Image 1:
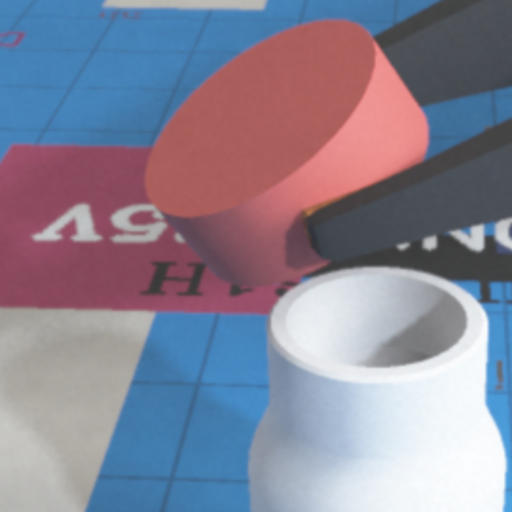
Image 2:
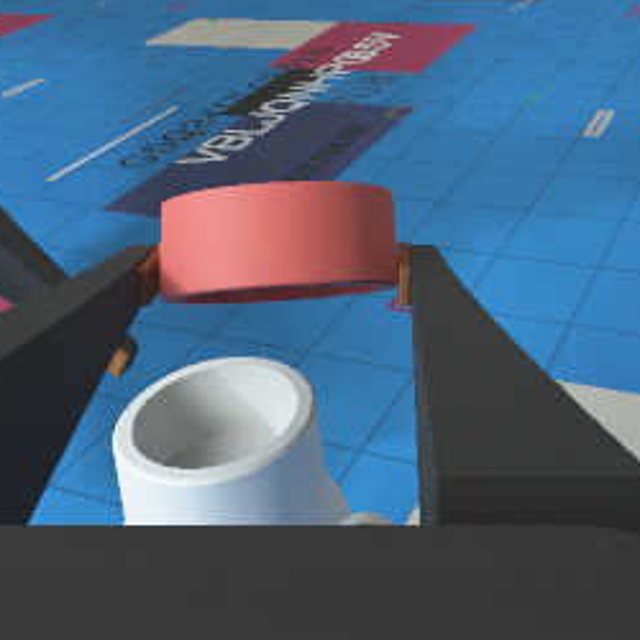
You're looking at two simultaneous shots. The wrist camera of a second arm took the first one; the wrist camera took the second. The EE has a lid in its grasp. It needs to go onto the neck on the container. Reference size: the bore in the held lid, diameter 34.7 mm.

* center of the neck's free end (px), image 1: (377, 318)
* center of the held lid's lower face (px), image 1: (313, 187)
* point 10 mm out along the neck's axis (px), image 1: (377, 259)
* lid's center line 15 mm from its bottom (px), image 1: (257, 115)
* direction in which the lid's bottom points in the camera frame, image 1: [0.51, 0.63, 0.59]
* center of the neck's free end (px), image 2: (215, 412)
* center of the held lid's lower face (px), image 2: (281, 294)
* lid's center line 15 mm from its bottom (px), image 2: (278, 202)
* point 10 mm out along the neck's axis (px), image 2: (207, 357)
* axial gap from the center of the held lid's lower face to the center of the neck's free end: 17.2 mm
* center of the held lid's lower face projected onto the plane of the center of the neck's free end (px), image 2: (293, 386)
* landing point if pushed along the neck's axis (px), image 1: (315, 287)
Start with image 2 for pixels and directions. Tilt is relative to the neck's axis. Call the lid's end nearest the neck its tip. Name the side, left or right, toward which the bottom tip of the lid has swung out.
left
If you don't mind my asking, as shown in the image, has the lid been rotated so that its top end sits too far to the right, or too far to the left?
Its top end sits 7° too far to the right.
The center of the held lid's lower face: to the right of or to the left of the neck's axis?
right
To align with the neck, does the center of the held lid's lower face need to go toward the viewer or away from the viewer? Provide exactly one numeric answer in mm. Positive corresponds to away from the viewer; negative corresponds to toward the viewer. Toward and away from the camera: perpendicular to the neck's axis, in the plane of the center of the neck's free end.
-2.6
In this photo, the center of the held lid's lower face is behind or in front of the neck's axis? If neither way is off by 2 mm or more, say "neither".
behind
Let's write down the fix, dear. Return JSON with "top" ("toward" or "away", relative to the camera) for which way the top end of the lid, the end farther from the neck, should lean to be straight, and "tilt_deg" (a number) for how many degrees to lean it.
{"top": "toward", "tilt_deg": 32}
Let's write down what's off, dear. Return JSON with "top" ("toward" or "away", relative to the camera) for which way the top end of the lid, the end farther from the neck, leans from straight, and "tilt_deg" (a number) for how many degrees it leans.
{"top": "away", "tilt_deg": 32}
